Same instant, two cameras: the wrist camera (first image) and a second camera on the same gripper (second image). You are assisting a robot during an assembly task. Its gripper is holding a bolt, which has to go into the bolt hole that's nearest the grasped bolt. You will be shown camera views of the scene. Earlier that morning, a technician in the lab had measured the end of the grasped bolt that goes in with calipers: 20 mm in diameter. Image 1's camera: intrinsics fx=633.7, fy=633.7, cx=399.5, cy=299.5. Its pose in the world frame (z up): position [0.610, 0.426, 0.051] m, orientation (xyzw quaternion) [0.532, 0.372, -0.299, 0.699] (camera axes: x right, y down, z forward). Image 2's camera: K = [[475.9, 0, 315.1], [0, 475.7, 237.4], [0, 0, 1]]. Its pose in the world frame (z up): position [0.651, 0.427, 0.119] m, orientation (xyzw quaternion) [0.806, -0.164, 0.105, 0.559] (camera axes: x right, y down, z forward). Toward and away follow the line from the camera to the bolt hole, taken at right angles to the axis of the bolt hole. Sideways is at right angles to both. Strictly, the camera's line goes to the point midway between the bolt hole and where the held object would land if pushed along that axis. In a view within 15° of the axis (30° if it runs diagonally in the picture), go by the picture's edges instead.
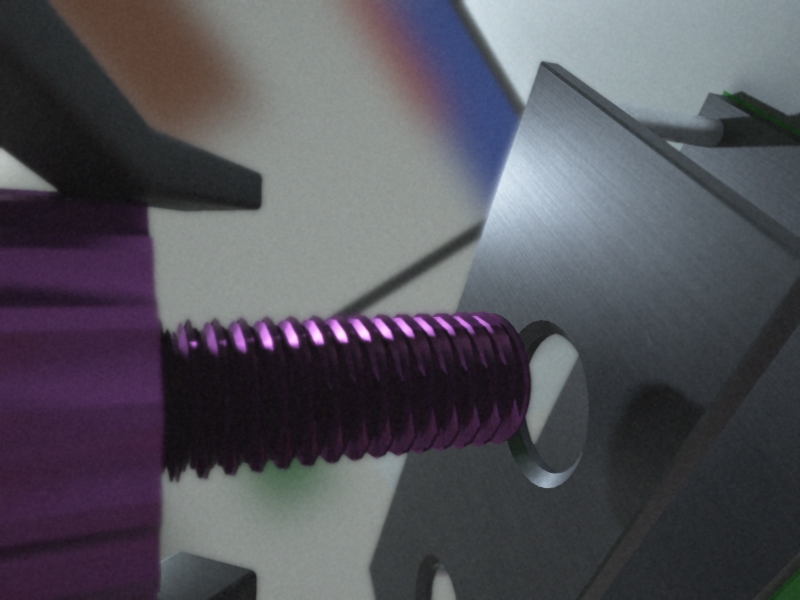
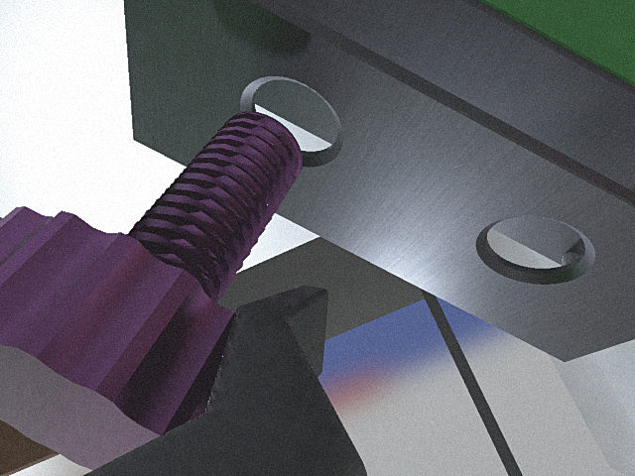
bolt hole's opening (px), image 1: (539, 402)
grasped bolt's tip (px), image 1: (494, 376)
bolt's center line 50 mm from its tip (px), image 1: (136, 403)
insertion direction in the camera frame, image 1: [0.95, 0.05, 0.31]
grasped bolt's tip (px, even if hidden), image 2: (263, 149)
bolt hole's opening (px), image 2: (290, 125)
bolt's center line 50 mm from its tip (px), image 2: (127, 330)
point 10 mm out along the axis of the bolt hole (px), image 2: (272, 155)
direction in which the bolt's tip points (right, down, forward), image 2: [0.35, -0.68, 0.65]
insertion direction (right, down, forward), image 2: [0.36, -0.76, 0.53]
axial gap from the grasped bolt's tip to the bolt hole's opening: 8 mm
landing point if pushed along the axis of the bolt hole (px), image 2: (277, 127)
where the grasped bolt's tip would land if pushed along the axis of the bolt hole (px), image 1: (539, 377)

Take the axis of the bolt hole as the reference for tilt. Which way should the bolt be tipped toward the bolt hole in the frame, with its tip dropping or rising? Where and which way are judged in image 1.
dropping

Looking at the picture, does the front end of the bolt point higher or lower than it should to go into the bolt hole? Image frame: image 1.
higher

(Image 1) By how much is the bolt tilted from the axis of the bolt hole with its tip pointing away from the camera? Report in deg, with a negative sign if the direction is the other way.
+7

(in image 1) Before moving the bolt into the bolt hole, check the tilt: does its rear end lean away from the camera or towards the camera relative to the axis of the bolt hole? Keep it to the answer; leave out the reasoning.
towards

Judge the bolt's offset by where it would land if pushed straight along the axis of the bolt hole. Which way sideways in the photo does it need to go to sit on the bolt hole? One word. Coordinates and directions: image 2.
right

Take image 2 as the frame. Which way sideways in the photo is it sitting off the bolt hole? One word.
left
